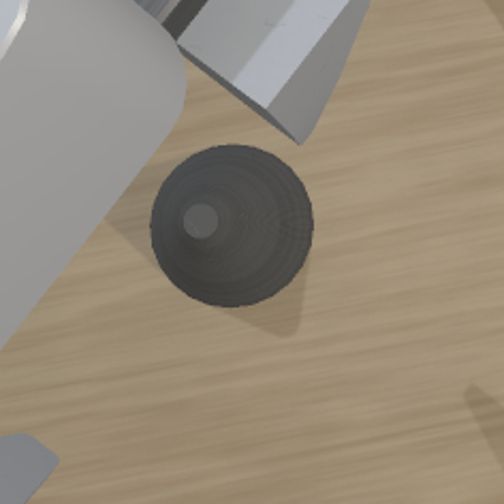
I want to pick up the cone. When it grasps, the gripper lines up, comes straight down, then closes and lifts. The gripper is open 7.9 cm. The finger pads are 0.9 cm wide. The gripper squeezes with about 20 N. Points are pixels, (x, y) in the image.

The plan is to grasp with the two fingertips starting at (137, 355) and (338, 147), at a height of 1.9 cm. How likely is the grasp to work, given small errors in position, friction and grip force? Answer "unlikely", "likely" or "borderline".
borderline
